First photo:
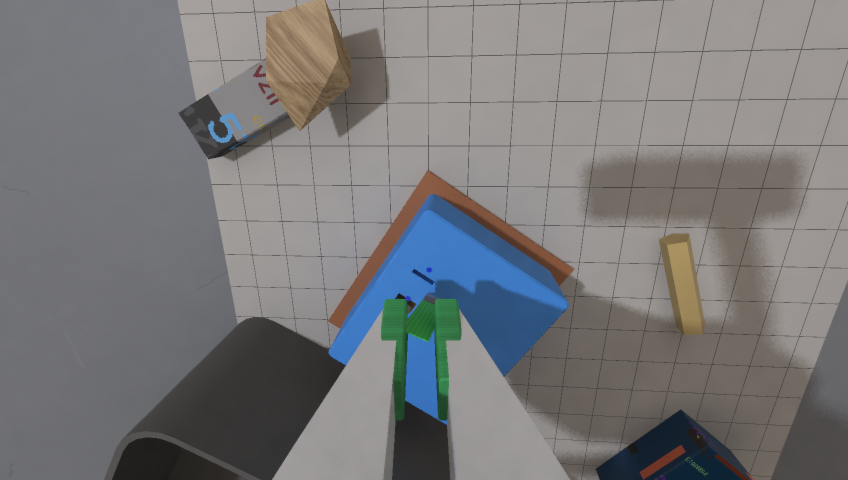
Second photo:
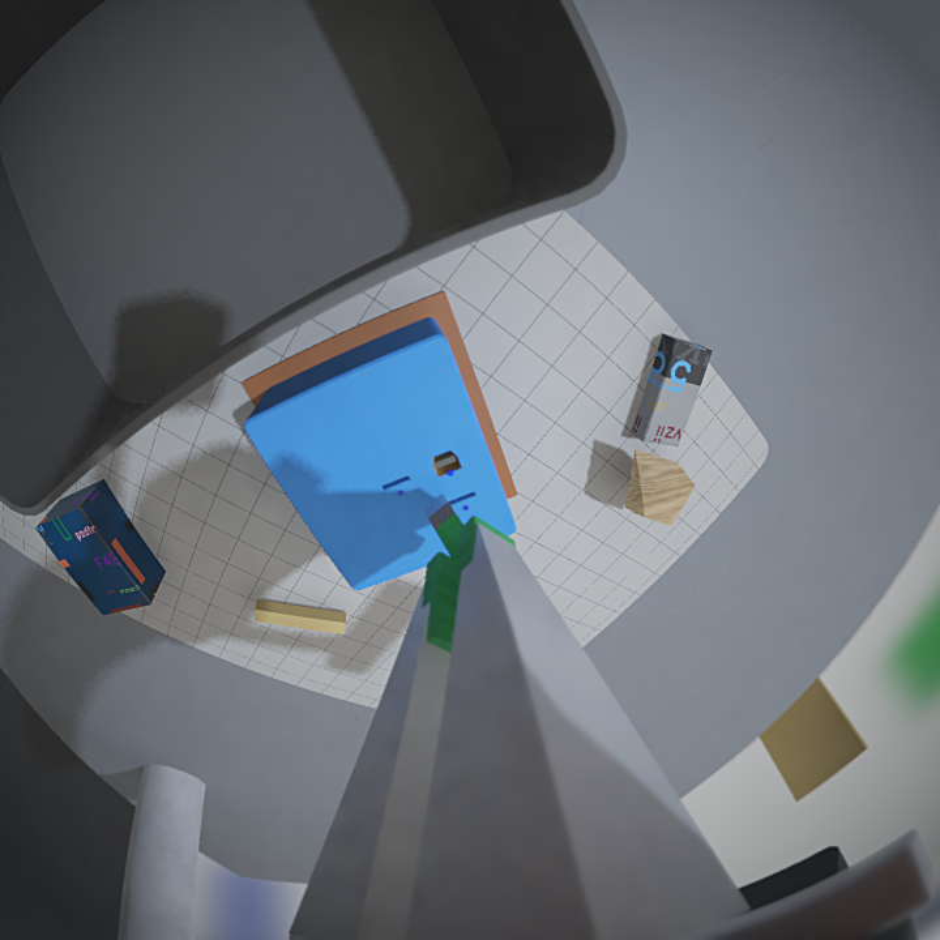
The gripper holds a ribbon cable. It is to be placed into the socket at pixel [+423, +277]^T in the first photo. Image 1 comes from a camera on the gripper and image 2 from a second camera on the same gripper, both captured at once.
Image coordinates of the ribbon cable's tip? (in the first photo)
[437, 297]

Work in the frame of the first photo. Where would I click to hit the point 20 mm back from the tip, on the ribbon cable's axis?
[428, 312]

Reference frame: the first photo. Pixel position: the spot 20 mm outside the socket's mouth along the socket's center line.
[418, 301]

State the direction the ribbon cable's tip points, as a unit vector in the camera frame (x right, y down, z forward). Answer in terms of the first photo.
[0.19, -0.10, 0.98]

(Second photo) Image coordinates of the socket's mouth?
[461, 498]

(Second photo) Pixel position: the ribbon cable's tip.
[433, 503]

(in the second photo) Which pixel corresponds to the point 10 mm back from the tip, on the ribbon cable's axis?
[445, 521]

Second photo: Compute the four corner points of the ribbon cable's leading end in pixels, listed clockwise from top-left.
[423, 511], [443, 494], [444, 495], [424, 512]

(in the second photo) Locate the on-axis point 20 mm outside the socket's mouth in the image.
[472, 536]

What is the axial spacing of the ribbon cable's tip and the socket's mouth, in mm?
1.5

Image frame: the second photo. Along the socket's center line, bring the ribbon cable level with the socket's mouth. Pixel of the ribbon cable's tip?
[433, 500]

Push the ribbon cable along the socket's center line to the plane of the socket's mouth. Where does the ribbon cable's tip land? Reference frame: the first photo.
[437, 296]

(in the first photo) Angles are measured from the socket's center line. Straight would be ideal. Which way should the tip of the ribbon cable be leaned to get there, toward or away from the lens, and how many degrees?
Toward the lens, 12°

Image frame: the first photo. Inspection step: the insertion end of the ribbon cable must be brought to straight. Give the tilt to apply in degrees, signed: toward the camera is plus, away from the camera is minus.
12°

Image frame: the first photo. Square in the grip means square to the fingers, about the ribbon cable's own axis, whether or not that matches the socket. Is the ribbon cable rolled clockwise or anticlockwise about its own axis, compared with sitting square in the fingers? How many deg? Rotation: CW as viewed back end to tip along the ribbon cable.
20 degrees clockwise

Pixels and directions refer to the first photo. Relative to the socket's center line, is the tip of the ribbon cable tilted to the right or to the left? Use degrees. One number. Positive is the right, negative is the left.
8

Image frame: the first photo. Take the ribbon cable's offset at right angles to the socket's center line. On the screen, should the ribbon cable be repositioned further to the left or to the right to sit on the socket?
It should be repositioned further to the left.

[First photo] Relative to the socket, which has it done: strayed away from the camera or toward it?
away

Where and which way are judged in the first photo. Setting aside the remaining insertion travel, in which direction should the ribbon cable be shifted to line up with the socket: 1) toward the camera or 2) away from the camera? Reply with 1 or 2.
1

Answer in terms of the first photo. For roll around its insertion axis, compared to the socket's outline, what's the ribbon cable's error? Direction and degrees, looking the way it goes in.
Counterclockwise 15°

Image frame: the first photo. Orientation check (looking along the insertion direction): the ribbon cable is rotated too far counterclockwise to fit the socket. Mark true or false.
True
